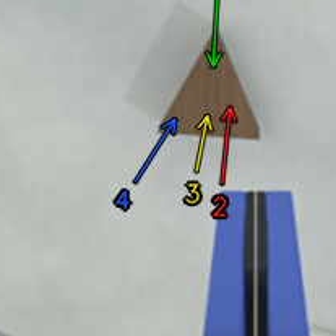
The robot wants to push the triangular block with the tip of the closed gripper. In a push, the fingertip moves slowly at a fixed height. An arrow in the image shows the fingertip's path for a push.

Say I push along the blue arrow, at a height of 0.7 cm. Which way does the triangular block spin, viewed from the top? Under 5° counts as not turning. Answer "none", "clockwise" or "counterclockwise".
clockwise
